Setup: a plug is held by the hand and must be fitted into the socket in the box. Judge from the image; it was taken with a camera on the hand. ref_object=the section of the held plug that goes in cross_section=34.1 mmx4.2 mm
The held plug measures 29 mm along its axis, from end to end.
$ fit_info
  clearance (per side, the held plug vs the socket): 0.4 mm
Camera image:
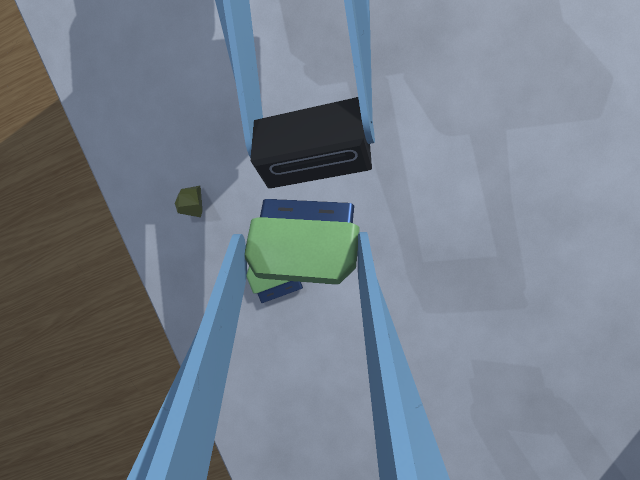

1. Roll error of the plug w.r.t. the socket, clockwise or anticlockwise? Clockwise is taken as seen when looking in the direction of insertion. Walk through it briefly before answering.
Across its leading end, its midline runs from [264, 200] to [353, 205]
Matched to the socket, that would run from [266, 204] to [352, 201]
So it's rolled about 9° clockwise
Final answer: clockwise

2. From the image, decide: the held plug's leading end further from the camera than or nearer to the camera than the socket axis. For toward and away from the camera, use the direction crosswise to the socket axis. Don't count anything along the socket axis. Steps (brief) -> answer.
Leading end at [308, 203], socket at [312, 162]
Gap along the axis ≈ 23.6 mm
Pushed straight in, it lands at [308, 153]
Its miss has a component of 8.8 px nearer to the camera
Scale that way ≈ 1.65 px/mm
Offset = 8.8 / 1.65 = 5.3 mm
Final answer: nearer

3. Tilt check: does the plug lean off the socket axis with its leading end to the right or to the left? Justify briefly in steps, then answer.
Leading end at [308, 203]
20 mm back along its center line: [300, 253]
If it were straight, that would be at [307, 251]
The difference has a component of 7.3 px to the left
At about 2.88 px/mm, that's 7.3 / 2.88 = 2.5 mm
Its tail end leans asin(2.5 / 20) = 7° that way, so its leading end points to the right
Final answer: right

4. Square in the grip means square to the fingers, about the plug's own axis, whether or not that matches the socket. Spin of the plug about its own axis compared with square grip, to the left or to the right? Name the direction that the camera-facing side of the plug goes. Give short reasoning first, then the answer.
Across its leading end, its midline runs from [264, 200] to [353, 205]
Square in the fingers, that would run from [263, 198] to [353, 207]
So it's rolled about 6° to the left
Final answer: left

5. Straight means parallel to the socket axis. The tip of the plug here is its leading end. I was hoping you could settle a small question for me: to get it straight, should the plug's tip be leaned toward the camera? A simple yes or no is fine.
No

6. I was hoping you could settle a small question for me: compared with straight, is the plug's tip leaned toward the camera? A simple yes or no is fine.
Yes

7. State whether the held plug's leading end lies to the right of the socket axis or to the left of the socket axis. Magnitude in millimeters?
left, 1.7 mm

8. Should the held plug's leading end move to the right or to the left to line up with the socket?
right

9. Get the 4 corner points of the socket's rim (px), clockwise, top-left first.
[270, 166], [352, 150], [355, 158], [275, 173]

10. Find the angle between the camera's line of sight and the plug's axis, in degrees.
62 degrees

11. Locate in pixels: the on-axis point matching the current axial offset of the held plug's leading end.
[312, 211]
